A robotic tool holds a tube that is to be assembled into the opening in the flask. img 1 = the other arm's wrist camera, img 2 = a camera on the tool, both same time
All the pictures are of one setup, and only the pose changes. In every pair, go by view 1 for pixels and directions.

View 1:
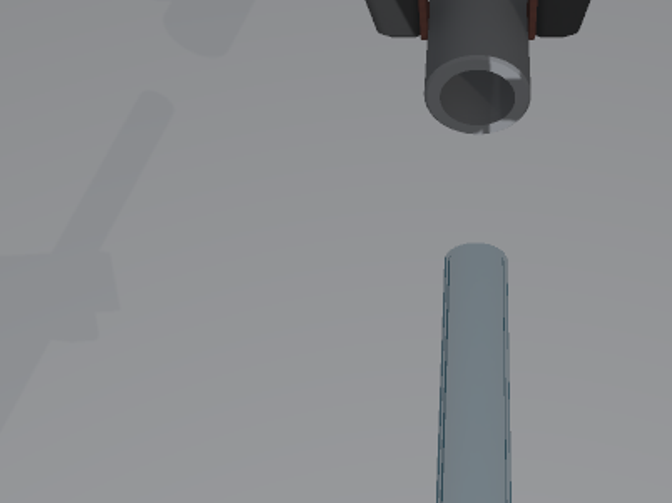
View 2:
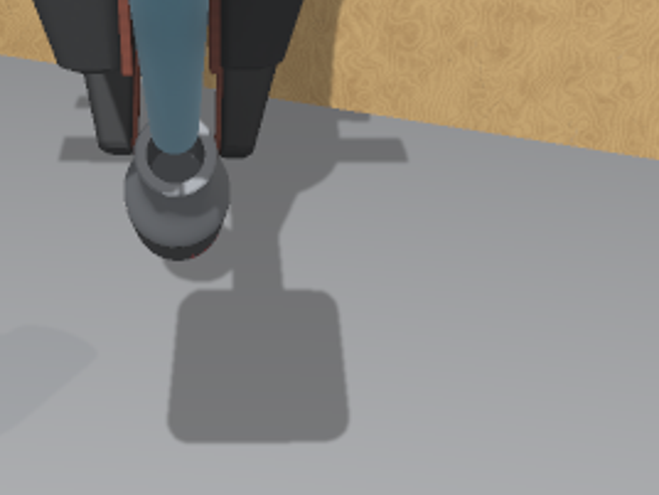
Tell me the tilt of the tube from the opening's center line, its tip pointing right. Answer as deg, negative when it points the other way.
0
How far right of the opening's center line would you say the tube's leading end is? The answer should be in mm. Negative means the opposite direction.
0.0
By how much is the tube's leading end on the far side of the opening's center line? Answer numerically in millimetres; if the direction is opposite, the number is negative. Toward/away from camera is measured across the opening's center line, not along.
0.0
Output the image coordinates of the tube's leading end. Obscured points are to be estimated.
x=476, y=261
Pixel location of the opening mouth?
x=477, y=98
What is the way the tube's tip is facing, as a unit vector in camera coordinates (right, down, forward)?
[0.00, -0.80, 0.59]
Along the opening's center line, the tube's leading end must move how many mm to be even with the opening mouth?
27.9 mm

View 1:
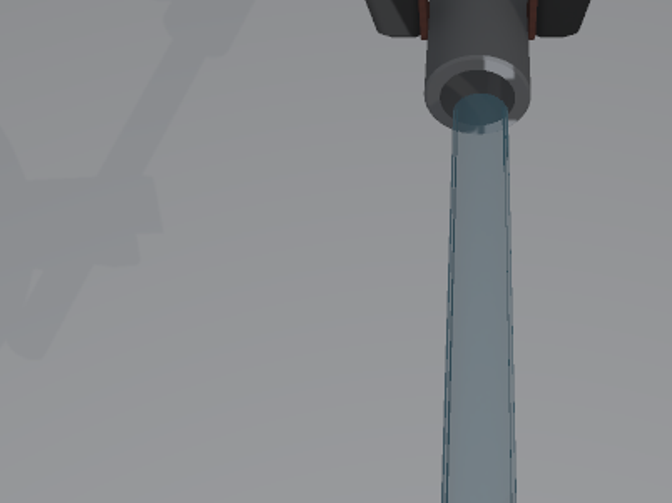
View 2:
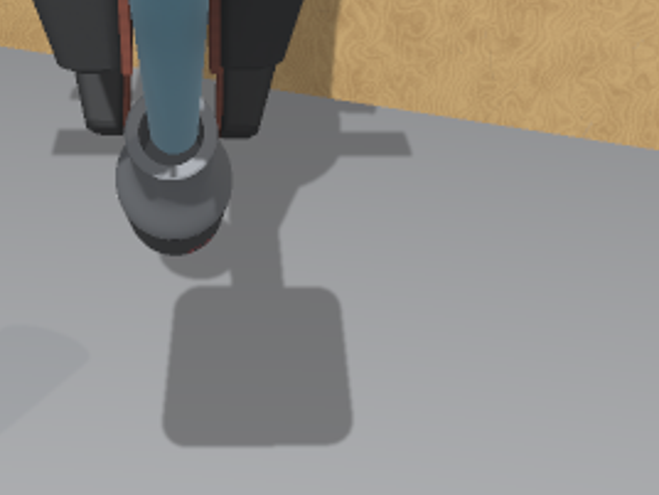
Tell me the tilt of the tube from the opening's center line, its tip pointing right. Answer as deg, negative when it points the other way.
0
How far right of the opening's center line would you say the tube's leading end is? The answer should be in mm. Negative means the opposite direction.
0.4
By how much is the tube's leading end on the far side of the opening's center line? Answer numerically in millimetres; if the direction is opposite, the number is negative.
0.0
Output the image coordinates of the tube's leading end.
x=480, y=113
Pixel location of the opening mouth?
x=477, y=98
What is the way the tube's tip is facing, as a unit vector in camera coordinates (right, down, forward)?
[0.00, -0.80, 0.59]
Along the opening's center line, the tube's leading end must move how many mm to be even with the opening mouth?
3.0 mm
